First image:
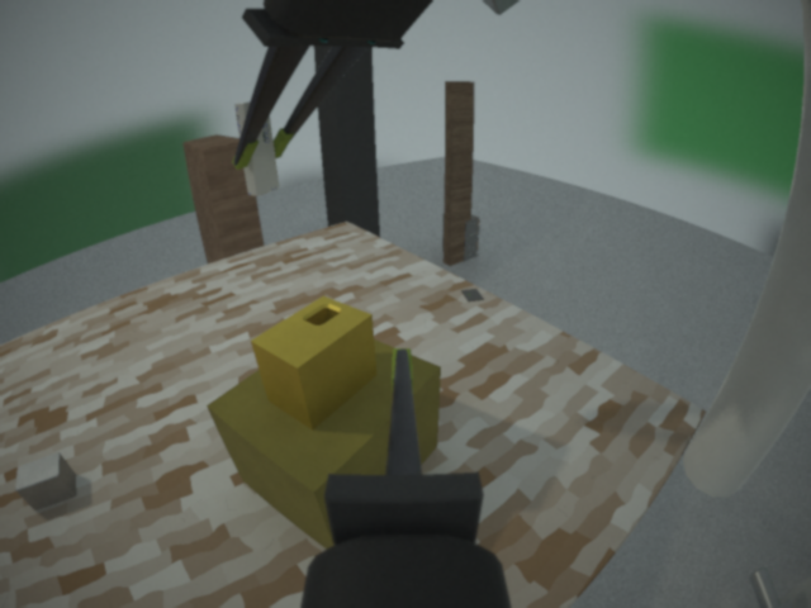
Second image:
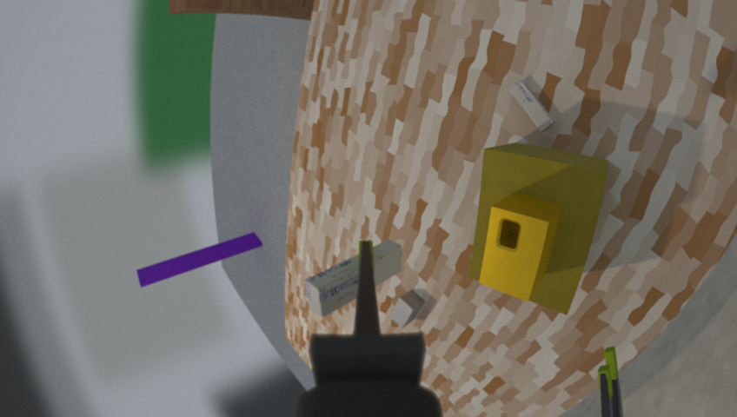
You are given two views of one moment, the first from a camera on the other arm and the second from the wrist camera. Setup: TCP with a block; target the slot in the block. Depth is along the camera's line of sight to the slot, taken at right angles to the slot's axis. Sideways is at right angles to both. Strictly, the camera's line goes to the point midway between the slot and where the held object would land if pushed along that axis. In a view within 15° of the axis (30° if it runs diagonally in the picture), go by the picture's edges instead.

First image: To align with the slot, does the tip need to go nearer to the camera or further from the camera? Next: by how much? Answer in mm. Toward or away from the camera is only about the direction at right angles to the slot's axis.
nearer, 35.4 mm
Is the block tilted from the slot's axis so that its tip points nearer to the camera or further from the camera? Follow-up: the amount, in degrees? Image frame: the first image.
further, 1°
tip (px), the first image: [264, 191]
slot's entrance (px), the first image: [322, 314]
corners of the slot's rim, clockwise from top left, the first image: [303, 318], [325, 304], [340, 310], [318, 324]
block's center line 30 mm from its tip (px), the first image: [257, 148]
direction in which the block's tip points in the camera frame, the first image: [0.04, 0.84, 0.53]
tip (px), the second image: [394, 255]
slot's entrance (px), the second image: [508, 235]
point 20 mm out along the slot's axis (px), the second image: [498, 244]
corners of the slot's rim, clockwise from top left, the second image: [501, 219], [519, 224], [514, 250], [497, 245]
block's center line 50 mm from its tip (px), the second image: [331, 289]
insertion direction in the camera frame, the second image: [0.72, -0.24, 0.65]
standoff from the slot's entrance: 81.6 mm
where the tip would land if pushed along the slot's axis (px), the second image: [459, 219]
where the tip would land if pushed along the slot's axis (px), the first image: [282, 296]
